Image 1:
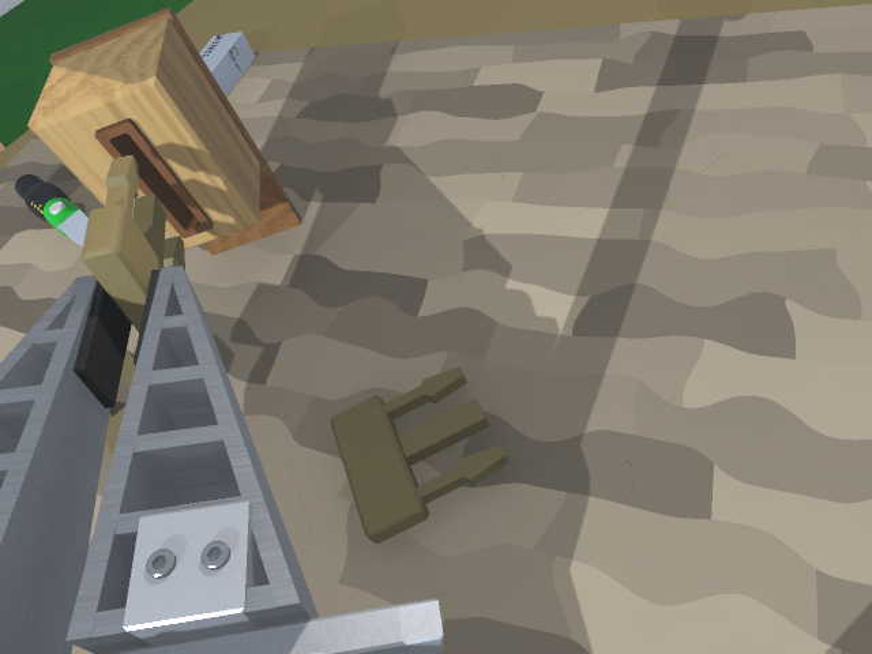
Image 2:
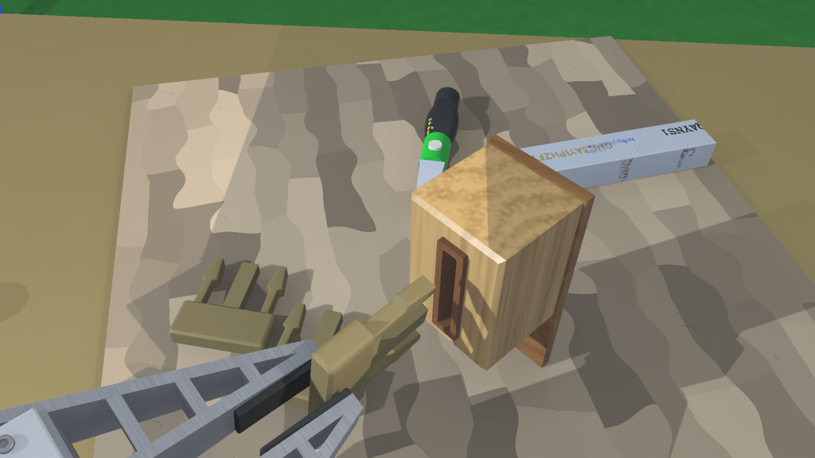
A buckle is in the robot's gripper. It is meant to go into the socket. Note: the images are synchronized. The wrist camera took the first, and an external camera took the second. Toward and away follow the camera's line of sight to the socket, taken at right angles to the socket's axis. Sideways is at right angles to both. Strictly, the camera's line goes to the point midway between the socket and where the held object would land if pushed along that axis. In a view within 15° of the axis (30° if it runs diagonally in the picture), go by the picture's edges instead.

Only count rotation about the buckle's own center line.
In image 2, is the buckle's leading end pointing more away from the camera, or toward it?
Away
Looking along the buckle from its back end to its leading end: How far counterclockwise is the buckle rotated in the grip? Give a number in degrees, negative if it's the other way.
+5
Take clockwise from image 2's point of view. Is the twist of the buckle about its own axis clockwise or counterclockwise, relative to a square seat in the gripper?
Counterclockwise
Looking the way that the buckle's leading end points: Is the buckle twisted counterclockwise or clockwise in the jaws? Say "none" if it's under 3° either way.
Counterclockwise
